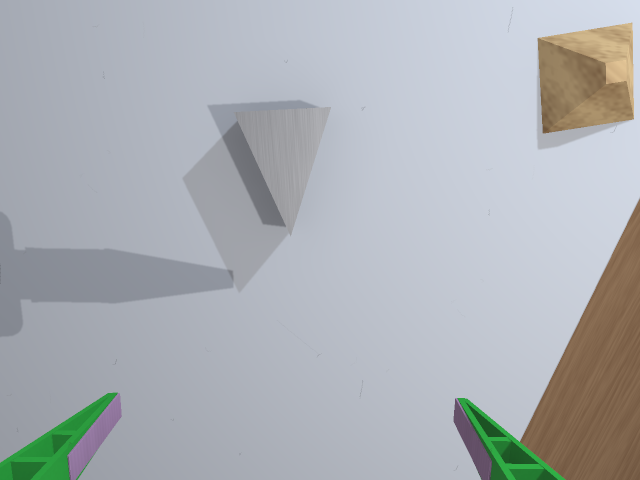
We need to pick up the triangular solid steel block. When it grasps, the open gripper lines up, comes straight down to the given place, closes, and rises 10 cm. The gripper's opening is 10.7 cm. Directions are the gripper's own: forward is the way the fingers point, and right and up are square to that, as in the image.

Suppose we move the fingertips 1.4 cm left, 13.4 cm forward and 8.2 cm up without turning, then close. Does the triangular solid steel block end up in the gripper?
Yes

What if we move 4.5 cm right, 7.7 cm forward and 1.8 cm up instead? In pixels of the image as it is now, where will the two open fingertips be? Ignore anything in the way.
(280, 283) and (503, 286)

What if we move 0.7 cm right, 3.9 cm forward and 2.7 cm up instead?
(177, 287) and (449, 291)

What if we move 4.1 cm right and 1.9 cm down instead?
(248, 459) and (572, 464)
